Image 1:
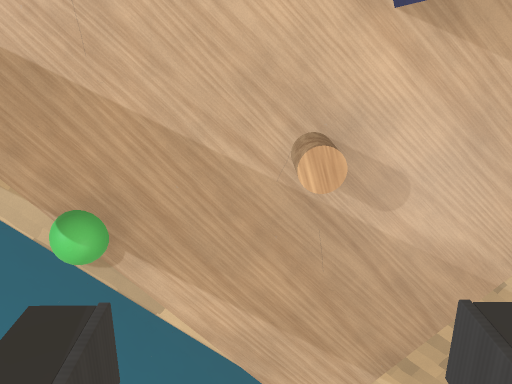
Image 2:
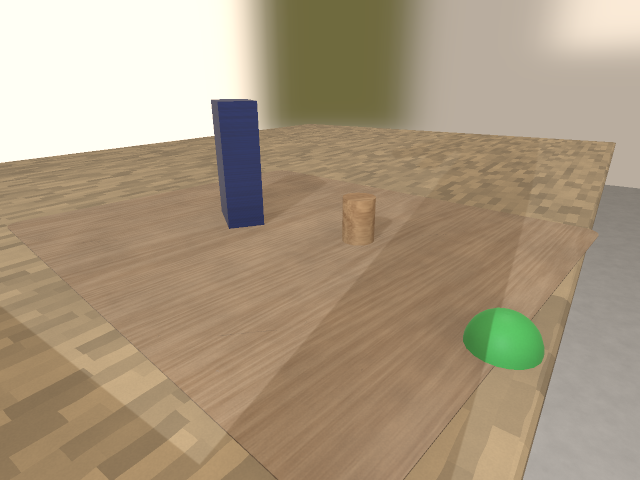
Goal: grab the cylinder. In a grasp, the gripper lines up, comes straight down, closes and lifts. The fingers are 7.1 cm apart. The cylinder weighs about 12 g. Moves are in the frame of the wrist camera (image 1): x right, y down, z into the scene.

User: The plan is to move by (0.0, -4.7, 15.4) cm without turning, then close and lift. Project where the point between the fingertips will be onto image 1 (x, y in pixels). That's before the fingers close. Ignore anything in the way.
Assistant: (266, 164)

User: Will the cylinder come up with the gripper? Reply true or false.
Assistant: false
